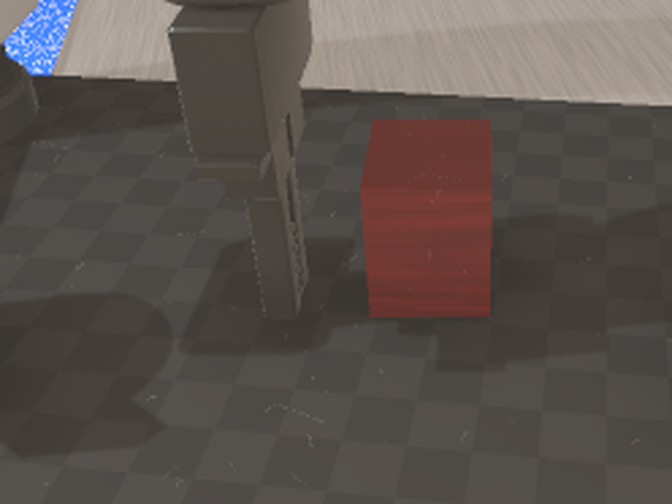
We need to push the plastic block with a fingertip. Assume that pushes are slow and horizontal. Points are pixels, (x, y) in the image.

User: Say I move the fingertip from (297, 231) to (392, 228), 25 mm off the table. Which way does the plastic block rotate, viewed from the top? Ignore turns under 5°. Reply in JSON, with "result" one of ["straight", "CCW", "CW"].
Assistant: {"result": "straight"}
